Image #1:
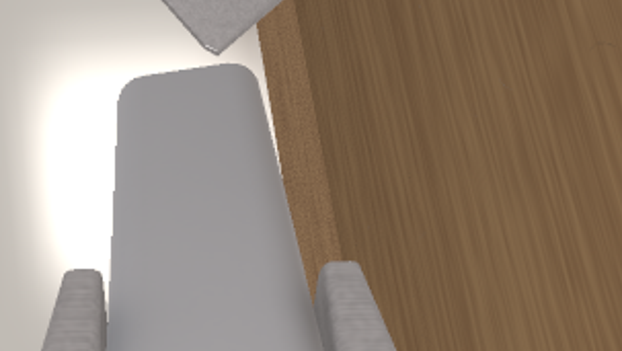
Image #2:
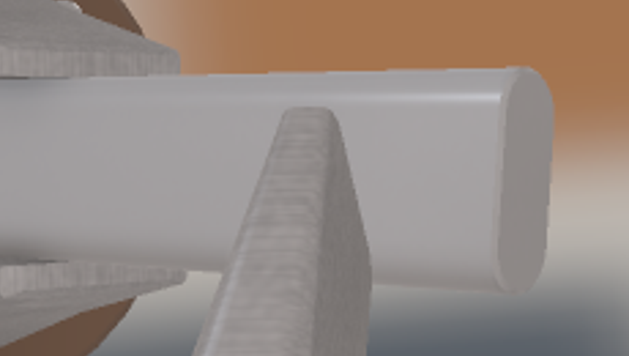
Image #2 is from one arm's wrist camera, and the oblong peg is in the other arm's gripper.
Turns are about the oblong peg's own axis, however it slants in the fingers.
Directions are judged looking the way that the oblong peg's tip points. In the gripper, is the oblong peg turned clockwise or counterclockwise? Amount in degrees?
Counterclockwise, 7°
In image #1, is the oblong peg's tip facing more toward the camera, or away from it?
Away
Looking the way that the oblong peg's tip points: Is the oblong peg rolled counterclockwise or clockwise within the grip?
Counterclockwise
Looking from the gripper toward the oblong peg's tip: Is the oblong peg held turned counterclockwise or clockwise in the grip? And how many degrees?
Counterclockwise, 7°
